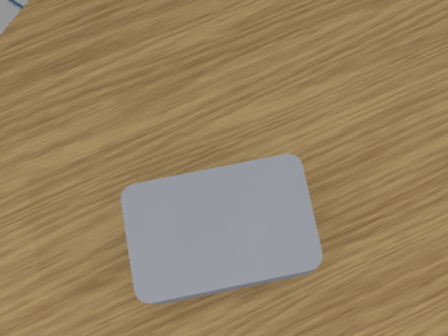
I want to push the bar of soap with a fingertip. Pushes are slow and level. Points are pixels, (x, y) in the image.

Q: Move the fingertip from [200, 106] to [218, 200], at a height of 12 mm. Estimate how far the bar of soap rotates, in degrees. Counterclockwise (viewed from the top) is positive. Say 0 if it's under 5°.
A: 0
